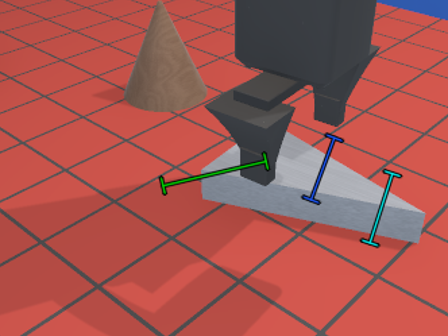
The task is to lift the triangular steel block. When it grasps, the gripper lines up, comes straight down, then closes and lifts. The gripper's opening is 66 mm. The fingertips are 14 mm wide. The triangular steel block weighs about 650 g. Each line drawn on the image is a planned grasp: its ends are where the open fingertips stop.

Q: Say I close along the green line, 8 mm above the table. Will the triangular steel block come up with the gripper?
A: No.
